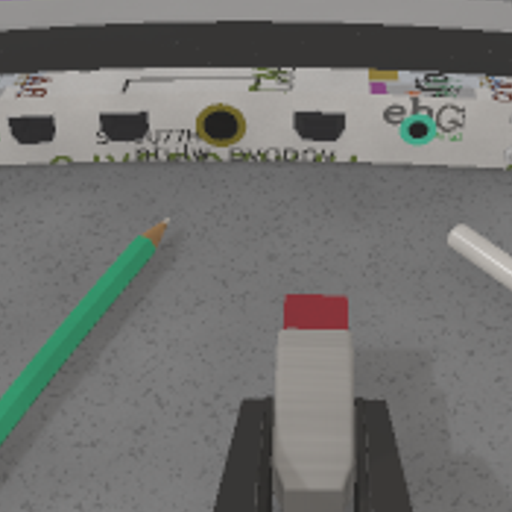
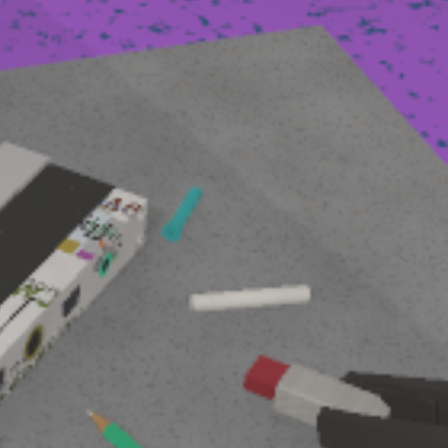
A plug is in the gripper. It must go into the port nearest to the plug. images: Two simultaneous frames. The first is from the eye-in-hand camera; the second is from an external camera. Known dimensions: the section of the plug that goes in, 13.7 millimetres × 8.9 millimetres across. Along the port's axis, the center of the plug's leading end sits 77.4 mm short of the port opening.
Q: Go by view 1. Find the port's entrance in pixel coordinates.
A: (319, 126)
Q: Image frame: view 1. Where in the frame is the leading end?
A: (315, 308)
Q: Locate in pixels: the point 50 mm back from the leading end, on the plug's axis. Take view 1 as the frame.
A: (313, 494)
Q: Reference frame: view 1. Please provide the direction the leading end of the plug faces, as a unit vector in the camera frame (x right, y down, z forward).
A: [-0.04, -0.76, 0.65]
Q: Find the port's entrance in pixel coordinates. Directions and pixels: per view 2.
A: (70, 302)
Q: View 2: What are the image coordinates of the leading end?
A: (251, 373)
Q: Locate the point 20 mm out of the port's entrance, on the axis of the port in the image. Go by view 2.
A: (115, 320)
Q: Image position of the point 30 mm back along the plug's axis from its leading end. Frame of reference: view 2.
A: (326, 403)
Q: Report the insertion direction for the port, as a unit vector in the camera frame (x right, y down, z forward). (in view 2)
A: [-0.84, -0.33, 0.42]
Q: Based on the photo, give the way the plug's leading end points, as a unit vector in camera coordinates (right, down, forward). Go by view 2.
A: [-0.84, -0.33, 0.42]
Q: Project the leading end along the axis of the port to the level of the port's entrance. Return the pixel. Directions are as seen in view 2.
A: (71, 302)
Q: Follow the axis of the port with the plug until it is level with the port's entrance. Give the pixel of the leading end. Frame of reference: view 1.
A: (319, 126)
